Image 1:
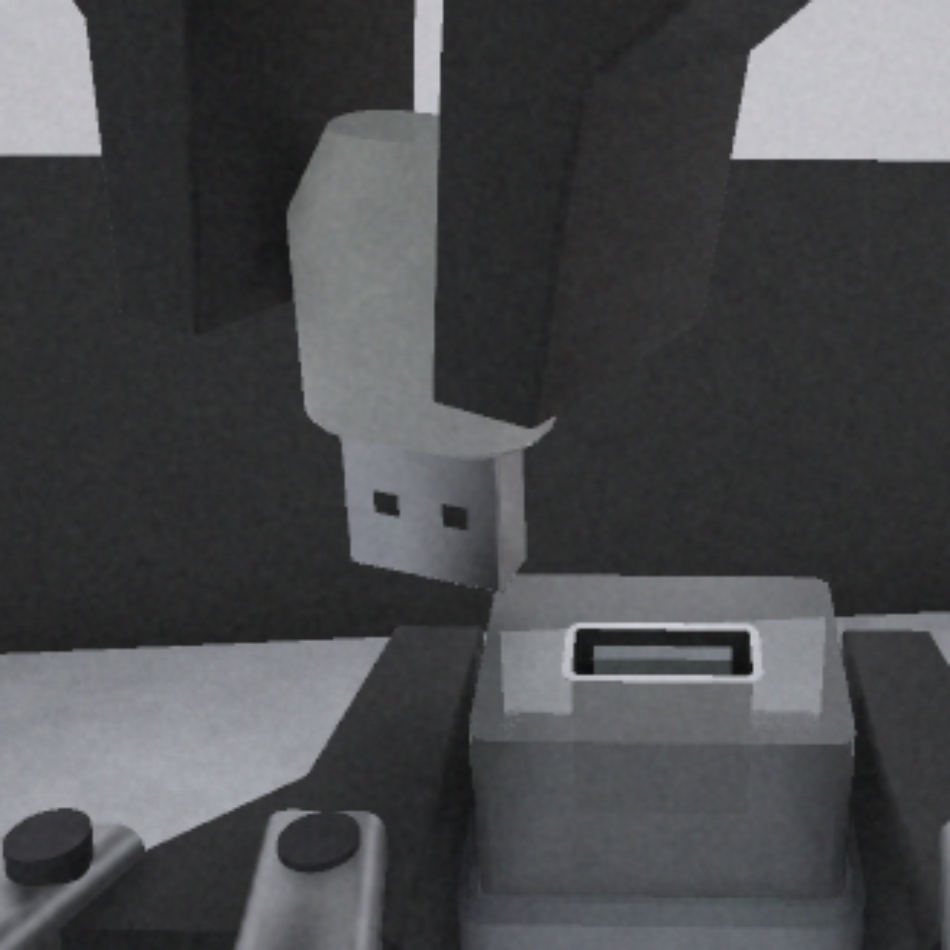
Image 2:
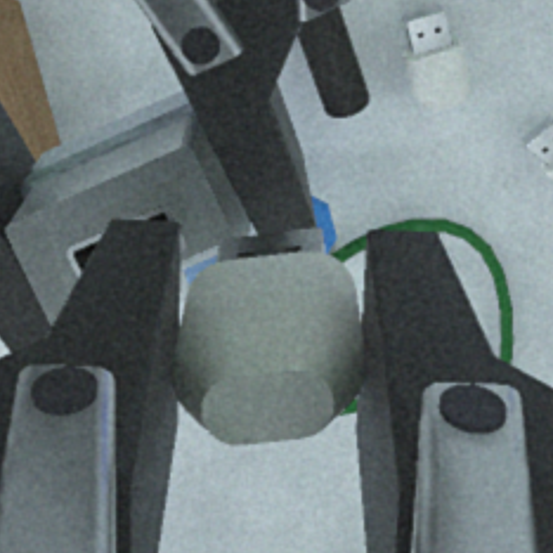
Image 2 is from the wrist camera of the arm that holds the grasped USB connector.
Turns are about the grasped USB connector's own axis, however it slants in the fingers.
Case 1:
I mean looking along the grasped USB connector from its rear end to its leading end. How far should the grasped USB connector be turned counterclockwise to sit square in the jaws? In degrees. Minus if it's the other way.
-9
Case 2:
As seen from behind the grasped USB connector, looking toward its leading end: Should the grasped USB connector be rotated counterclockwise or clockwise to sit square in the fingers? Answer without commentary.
clockwise
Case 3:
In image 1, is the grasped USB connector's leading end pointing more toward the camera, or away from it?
away
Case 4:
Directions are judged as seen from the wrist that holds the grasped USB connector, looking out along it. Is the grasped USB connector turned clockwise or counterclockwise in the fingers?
counterclockwise
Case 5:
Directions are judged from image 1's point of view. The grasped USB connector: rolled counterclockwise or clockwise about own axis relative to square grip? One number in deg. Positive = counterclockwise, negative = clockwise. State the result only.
9
